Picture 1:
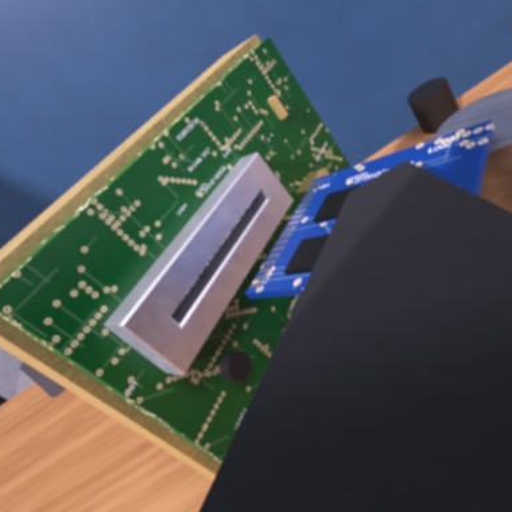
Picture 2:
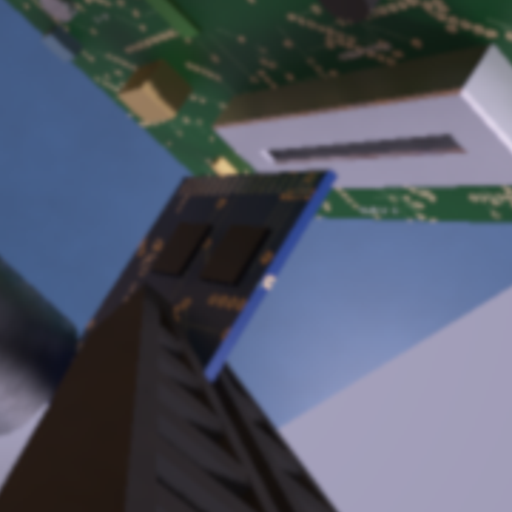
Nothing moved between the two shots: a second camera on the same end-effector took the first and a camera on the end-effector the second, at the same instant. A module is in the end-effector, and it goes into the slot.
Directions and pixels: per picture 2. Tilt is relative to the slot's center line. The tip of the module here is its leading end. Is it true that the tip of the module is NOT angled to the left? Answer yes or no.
no
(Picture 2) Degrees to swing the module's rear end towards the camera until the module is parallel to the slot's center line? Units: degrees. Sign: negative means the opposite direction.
1
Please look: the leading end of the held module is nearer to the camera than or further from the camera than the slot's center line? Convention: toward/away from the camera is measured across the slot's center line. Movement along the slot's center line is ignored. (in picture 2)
Further
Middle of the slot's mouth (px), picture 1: [226, 249]
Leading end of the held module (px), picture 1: [285, 232]
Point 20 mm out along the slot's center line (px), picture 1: [291, 238]
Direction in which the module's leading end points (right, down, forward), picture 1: [-0.72, 0.16, 0.67]
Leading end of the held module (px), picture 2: [251, 175]
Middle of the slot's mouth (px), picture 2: [348, 151]
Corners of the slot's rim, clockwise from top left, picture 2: [263, 152], [449, 136], [462, 150], [273, 163]
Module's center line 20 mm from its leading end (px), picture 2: [180, 287]
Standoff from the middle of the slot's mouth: 0.8 cm
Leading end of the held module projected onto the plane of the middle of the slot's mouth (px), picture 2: [282, 131]
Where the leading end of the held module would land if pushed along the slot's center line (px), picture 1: [260, 236]
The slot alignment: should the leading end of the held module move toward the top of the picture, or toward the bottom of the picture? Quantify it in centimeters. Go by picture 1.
Down, 0.2 cm
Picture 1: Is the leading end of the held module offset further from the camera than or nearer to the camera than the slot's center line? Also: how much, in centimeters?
Further, 1.1 cm
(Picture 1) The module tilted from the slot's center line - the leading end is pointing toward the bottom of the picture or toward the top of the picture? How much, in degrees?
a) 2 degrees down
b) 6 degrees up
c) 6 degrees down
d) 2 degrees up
a
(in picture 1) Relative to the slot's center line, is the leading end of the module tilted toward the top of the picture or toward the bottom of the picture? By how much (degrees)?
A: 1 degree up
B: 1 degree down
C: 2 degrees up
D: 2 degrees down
D
